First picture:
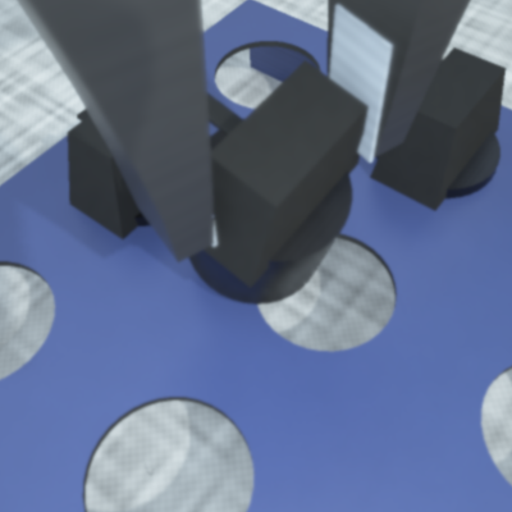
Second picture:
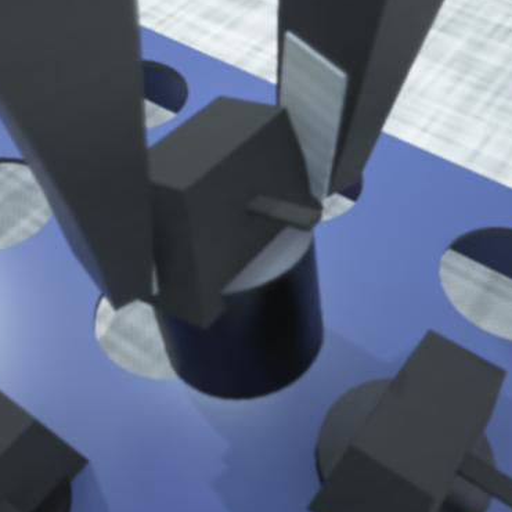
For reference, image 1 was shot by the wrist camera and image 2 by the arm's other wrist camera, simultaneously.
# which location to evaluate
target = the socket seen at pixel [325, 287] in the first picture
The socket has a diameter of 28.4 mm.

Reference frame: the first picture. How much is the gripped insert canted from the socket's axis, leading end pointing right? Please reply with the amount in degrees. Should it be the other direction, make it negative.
-10.0

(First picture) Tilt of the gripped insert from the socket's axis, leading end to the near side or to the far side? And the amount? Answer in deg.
Far side, 12.4°

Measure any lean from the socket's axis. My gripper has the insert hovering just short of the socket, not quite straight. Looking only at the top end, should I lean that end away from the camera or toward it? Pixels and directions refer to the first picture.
Away from the camera.

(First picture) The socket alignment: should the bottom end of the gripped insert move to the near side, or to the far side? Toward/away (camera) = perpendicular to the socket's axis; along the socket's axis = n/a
Near side
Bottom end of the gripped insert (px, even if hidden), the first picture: [253, 241]
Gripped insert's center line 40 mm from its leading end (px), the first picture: [290, 133]
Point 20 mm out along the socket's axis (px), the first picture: [332, 226]
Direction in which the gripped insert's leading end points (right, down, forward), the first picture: [-0.15, 0.41, 0.90]
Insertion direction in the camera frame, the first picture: [0.02, 0.60, 0.80]
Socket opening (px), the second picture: [167, 313]
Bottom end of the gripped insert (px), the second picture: [245, 341]
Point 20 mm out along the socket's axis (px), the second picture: [160, 246]
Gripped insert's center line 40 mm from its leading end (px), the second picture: [205, 145]
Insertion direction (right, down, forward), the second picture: [0.02, 0.60, 0.80]
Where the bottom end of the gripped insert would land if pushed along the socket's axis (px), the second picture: [244, 352]
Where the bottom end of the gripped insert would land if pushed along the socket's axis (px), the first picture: [254, 251]

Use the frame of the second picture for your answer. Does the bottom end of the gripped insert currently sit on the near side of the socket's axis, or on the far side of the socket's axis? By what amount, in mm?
Near side, 9.3 mm
